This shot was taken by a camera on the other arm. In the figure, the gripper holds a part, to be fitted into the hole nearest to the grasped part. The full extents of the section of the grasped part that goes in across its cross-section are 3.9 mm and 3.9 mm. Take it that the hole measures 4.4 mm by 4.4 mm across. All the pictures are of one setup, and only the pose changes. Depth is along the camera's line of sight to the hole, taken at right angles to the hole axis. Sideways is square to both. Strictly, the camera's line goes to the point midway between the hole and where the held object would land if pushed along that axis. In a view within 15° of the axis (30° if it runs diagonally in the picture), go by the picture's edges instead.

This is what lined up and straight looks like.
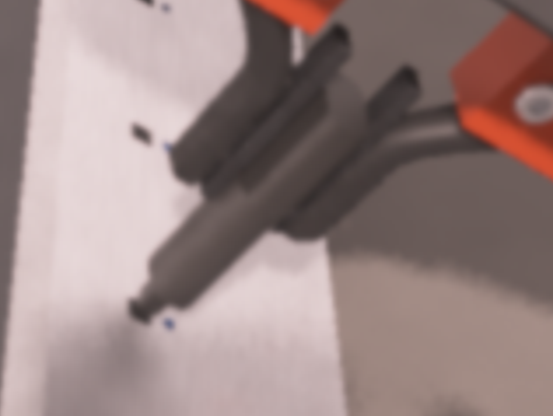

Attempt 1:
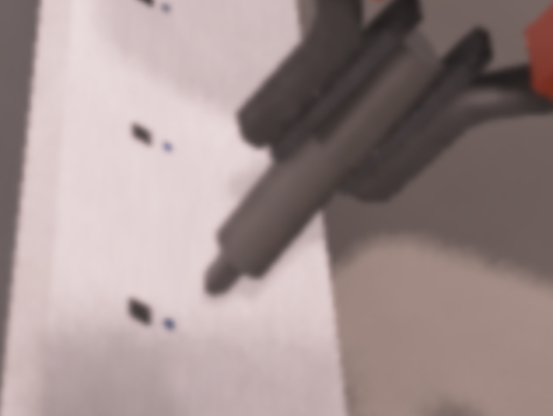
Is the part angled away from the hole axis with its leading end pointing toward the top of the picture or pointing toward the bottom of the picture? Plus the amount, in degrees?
down, 5°
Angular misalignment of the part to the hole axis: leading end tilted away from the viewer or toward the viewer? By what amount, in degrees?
toward, 8°
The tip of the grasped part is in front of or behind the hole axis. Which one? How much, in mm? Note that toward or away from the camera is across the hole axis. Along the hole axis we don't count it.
behind, 2.9 mm
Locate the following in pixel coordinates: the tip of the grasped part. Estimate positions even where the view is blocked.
[208, 290]
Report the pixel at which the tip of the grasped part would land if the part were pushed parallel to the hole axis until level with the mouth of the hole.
[172, 326]

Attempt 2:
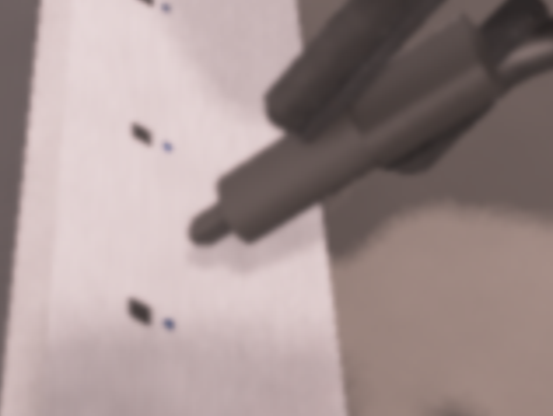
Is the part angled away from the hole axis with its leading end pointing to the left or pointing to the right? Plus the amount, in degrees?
left, 12°
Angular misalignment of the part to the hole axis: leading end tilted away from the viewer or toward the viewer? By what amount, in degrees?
toward, 9°
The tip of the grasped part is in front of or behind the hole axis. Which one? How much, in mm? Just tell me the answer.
in front, 1.4 mm
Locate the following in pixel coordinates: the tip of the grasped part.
[191, 238]
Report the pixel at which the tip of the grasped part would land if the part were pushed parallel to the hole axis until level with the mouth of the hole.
[126, 305]

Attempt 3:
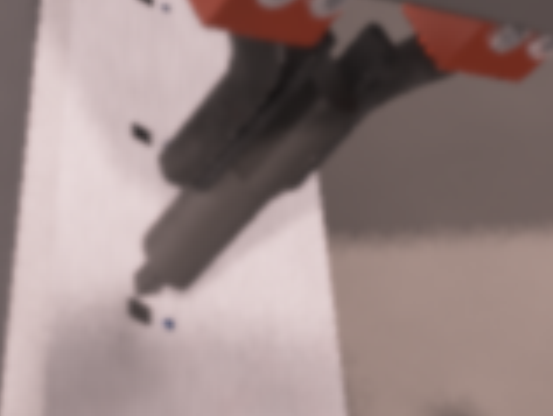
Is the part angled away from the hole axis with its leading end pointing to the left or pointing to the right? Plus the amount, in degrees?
right, 2°
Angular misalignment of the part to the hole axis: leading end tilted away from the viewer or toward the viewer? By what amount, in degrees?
away, 1°
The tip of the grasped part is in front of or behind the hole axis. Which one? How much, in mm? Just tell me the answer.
behind, 3.2 mm
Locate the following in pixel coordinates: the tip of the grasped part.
[139, 291]
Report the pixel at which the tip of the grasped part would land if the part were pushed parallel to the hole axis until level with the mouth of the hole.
[139, 292]

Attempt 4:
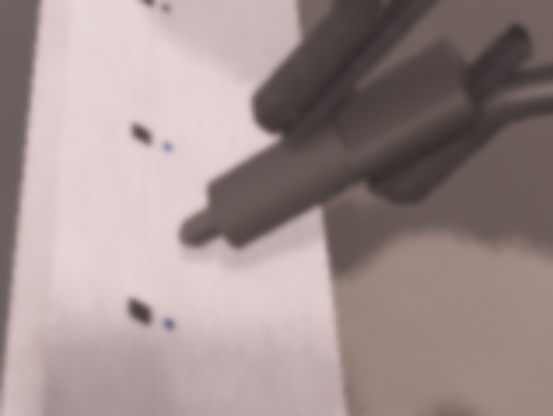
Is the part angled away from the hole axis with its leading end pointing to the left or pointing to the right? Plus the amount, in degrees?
left, 14°
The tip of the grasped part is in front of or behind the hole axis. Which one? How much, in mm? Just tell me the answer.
behind, 4.7 mm
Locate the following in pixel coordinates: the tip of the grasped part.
[181, 240]
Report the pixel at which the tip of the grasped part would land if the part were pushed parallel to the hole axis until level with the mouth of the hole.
[139, 284]

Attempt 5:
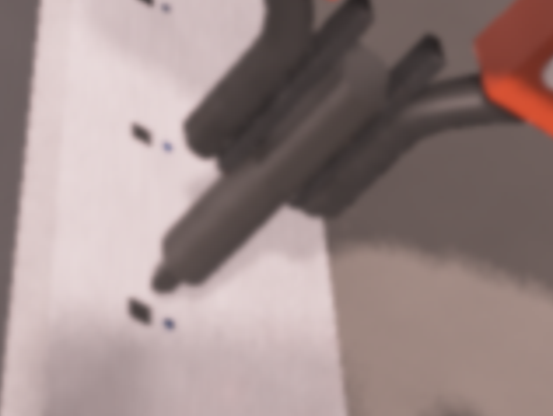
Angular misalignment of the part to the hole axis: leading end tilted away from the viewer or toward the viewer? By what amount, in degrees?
away, 1°
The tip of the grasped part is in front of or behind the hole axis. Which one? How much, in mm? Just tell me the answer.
in front, 1.1 mm
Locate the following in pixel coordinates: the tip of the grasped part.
[155, 287]
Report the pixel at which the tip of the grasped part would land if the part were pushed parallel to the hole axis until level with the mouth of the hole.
[132, 310]

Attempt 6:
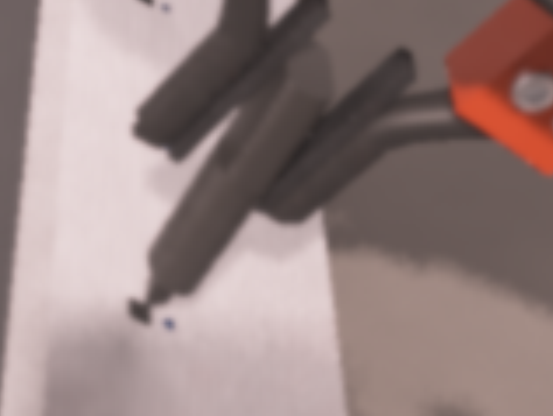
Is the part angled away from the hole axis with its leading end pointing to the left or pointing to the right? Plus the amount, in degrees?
right, 8°
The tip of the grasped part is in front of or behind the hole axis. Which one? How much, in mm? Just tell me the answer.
0.0 mm
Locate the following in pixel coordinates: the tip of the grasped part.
[150, 300]
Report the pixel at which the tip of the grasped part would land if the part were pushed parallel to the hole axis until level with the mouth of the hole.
[140, 311]

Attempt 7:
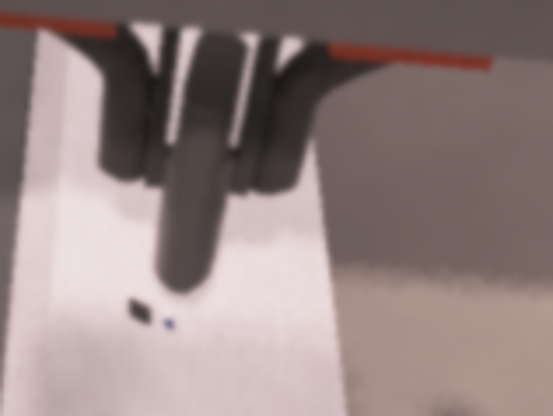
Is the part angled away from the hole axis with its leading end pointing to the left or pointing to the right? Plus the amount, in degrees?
right, 19°
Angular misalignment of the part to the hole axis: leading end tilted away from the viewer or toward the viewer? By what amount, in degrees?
away, 26°
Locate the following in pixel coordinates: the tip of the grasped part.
[178, 289]
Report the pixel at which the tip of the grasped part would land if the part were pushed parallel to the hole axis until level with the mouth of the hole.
[150, 317]
